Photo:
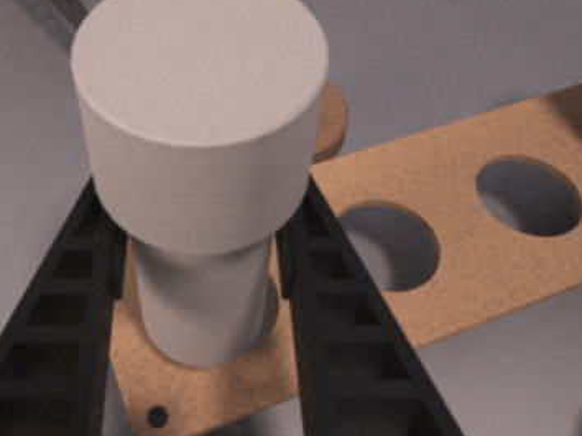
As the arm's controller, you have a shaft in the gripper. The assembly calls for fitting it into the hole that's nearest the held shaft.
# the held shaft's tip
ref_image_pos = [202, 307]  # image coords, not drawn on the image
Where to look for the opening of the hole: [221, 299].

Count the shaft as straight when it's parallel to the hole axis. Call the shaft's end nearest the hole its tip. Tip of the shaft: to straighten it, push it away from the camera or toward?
Toward

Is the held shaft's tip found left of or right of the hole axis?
Left

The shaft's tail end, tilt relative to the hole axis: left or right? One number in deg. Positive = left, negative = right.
0.6

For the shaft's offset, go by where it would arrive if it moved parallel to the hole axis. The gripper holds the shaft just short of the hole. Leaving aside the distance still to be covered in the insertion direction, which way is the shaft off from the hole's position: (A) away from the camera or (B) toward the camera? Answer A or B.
B

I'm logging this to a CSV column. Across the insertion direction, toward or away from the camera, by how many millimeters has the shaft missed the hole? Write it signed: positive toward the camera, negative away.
5.5

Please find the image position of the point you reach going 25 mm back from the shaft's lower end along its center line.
[202, 248]

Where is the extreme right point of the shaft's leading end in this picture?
[263, 309]

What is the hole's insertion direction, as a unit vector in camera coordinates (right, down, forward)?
[0.00, 0.70, 0.72]

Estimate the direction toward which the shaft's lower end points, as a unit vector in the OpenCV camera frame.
[0.01, 0.67, 0.74]

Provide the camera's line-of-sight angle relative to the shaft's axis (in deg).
26.7

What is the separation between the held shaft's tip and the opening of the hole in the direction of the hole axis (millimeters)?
6.0

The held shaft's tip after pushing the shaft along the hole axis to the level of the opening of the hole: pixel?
[202, 320]

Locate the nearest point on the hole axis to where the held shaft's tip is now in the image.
[222, 286]
